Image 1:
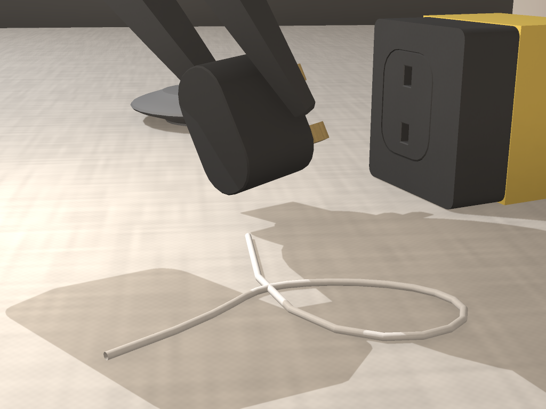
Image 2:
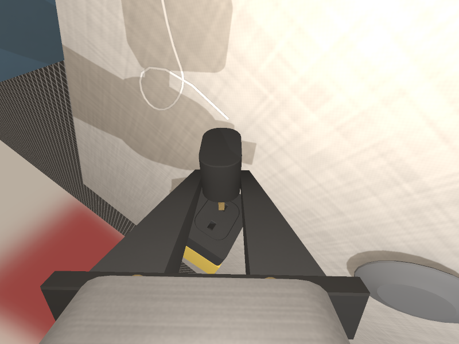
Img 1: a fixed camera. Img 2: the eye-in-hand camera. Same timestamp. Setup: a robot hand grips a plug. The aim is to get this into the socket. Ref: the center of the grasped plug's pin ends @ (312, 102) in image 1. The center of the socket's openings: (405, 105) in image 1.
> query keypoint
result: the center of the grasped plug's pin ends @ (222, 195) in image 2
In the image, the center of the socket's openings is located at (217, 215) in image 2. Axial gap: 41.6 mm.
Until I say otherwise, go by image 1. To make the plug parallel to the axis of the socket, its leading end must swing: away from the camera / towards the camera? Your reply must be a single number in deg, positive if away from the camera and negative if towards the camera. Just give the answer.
-16
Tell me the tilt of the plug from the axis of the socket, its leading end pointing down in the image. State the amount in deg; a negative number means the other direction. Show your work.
Leading end at (312, 102)
30 mm back along its center line: (248, 120)
If it were straight, that would be at (234, 108)
The difference has a component of 13.6 px down in the image
At about 2.98 px/mm, that's 13.6 / 2.98 = 4.6 mm
Its rear end leans asin(4.6 / 30) = 9° that way, so its leading end points up in the image
Final answer: -9
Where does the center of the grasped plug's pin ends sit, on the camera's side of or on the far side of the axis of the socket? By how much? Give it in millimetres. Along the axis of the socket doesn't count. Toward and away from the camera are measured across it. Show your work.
Image 1: leading end at (312, 102), socket at (405, 105)
Image 2: leading end at (222, 195), socket at (217, 215)
Let g be the gap along the axis, d the offset away from image 1's camera, and s the offset downward in image 1
s ≈ -4.0 mm
In image 1 it looks 32.7 mm out along the axis: 0.83 g + 0.56 d = 32.7
In image 2 it looks -3.1 mm across the axis (right is positive): 1.0 d - 0.06 s = -3.1
Solving: g = 41.7 mm, d = -3.3 mm
Final answer: camera's side, 3.3 mm
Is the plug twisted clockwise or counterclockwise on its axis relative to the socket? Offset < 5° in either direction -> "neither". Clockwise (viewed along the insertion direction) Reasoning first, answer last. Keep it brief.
Across its leading end, its midline runs from (297, 65) to (326, 138)
Matched to the socket, that would run from (309, 62) to (314, 140)
So it's rolled about 26° counterclockwise
Final answer: counterclockwise
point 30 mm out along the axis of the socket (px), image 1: (337, 111)
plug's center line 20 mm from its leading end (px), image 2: (221, 176)
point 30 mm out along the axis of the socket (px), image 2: (224, 200)
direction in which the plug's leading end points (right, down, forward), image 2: [0.00, 0.76, 0.65]
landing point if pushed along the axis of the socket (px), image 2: (213, 218)
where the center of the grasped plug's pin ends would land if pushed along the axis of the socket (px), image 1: (410, 94)
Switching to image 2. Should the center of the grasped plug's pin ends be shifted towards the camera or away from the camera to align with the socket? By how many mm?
away, 4.2 mm
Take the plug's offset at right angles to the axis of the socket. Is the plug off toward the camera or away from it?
toward
